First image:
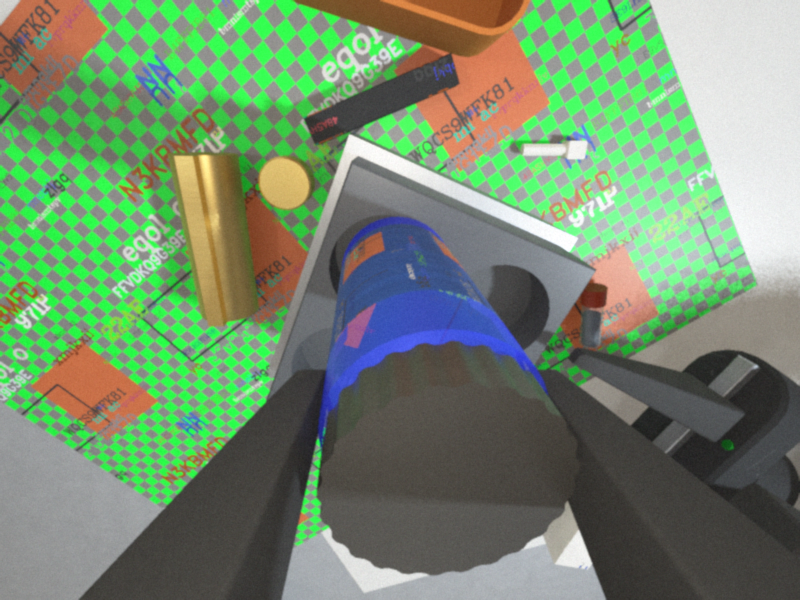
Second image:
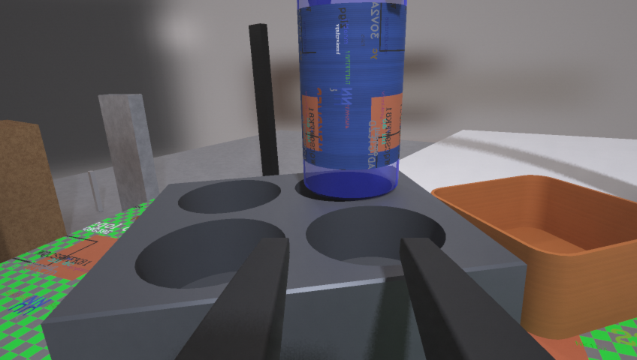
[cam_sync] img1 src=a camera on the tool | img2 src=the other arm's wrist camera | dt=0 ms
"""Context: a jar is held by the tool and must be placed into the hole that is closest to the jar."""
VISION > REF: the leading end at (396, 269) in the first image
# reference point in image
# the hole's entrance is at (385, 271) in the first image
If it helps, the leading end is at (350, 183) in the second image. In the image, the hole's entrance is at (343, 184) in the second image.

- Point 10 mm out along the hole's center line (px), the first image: (385, 279)
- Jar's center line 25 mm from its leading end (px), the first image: (401, 291)
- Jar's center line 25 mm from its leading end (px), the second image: (350, 134)
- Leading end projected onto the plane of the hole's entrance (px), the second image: (350, 186)
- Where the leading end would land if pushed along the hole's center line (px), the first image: (396, 268)
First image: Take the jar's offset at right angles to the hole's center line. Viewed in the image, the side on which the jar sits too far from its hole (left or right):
Right
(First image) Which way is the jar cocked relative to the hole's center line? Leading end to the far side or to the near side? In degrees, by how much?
0°
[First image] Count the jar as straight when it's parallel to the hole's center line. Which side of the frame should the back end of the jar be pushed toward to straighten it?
Left
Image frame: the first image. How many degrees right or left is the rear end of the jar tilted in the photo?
3° right.
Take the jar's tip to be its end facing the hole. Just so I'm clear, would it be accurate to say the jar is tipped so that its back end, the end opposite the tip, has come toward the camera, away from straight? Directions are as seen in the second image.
Yes
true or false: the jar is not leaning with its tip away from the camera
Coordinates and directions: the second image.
false
